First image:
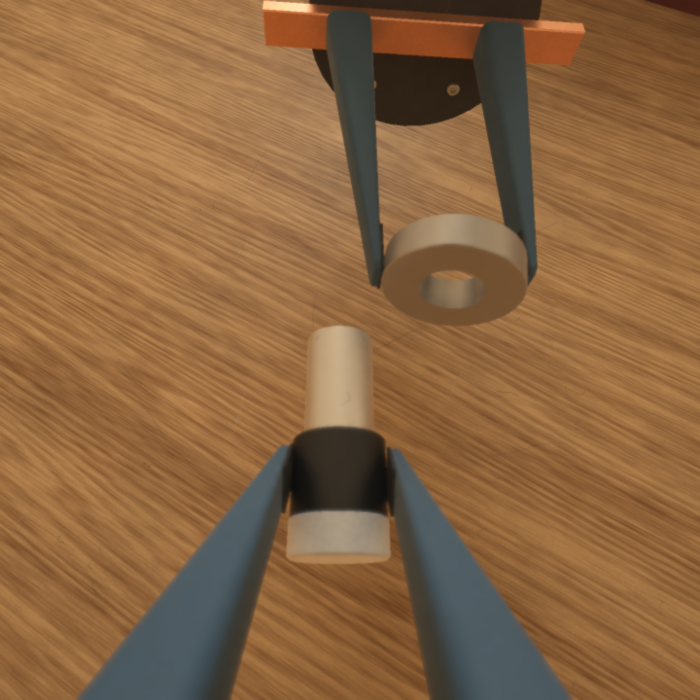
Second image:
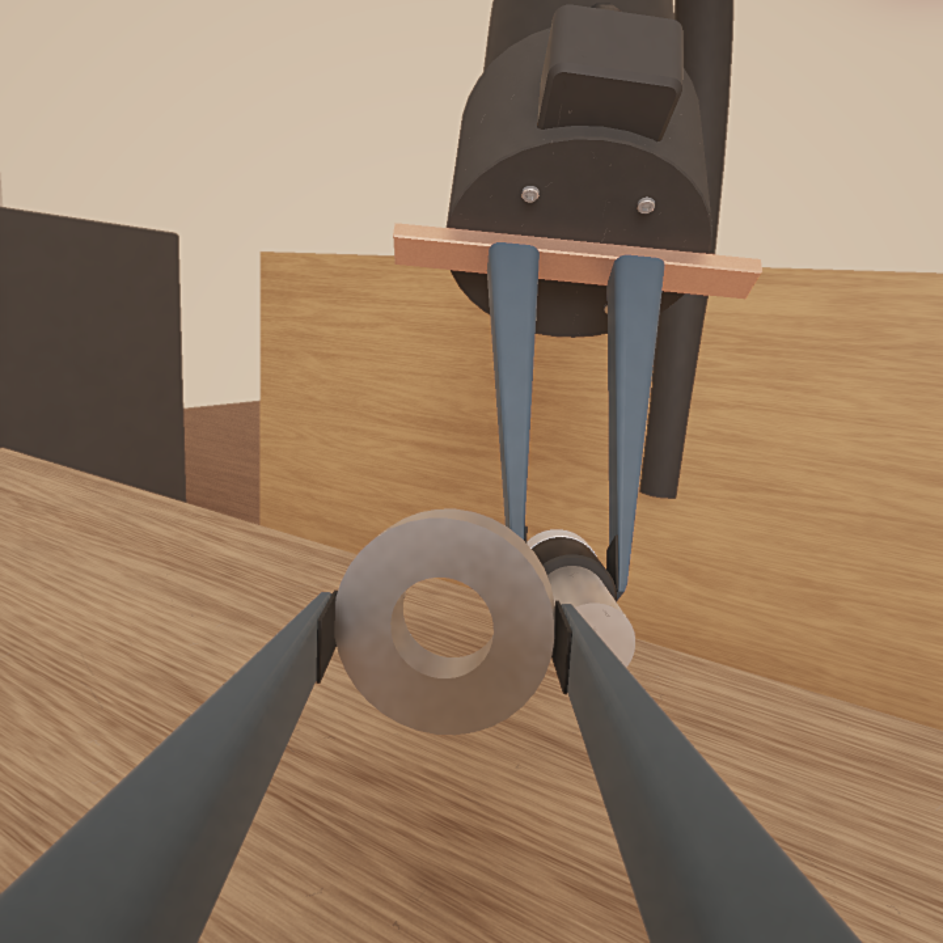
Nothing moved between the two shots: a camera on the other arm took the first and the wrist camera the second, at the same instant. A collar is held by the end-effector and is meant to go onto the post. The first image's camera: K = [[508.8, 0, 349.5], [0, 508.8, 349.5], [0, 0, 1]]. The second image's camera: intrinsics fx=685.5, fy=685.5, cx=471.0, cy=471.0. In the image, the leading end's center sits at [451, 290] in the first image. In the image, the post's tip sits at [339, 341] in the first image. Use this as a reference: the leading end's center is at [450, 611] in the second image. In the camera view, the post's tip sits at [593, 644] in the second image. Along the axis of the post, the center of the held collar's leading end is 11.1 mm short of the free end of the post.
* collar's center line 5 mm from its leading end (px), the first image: [452, 274]
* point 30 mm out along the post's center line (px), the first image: [340, 250]
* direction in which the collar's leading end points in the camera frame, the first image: [-0.15, 0.88, -0.44]
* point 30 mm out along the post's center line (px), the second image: [630, 719]
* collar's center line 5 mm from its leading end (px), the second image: [445, 620]
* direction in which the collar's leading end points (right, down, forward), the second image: [0.13, -0.11, 0.98]
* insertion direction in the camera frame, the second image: [-0.02, -0.14, 0.99]
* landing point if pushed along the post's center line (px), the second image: [451, 591]
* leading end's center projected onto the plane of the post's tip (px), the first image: [455, 327]
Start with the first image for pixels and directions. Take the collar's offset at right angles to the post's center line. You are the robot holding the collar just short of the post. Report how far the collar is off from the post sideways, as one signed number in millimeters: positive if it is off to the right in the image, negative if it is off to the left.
+29.9 mm
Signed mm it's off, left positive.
-29.9 mm
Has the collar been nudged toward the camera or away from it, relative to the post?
Toward it
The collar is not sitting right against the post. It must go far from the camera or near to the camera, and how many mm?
Far from the camera, by 4.2 mm.
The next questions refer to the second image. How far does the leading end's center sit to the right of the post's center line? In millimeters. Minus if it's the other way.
-24.4
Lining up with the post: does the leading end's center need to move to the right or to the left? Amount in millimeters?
24.4 mm right
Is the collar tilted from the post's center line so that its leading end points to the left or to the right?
right
